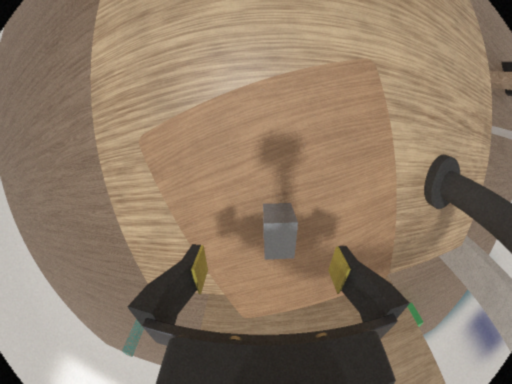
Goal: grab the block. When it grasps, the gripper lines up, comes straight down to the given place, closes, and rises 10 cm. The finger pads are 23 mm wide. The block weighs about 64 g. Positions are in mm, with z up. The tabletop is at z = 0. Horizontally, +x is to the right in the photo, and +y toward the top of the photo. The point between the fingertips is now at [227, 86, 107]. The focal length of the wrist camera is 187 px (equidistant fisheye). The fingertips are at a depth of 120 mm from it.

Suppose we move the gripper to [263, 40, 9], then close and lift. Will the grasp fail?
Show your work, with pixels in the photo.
Open fingertips: [258, 233] and [326, 232]
Their height above the table: 9 mm
Way in: clear.
The fingers overlap it by 36 mm from their tips.
Width at the pads: 35 mm
Once gripped, the pads press on it head-on.
Weight: about 64 g
Center of mass: [278, 230], 17 mm horizontally from the middle of where it's gripped
The pads can hold that.
Answer: No
